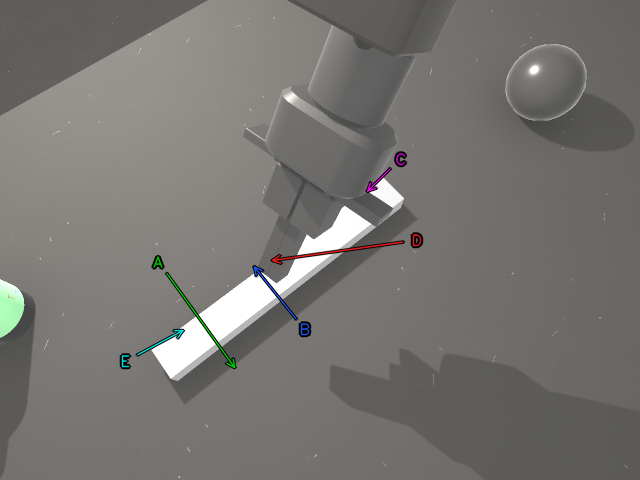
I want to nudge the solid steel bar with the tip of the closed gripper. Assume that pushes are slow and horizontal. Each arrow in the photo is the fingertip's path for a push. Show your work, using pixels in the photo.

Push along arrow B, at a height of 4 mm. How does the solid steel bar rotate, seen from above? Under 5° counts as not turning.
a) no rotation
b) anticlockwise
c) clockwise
Center of mass: (287, 272)
Path: (296, 318) to (254, 267)
Looking along the push, its line passes 17 mm left of the center of mass.
Pushing on the left turns it clockwise.
Answer: c
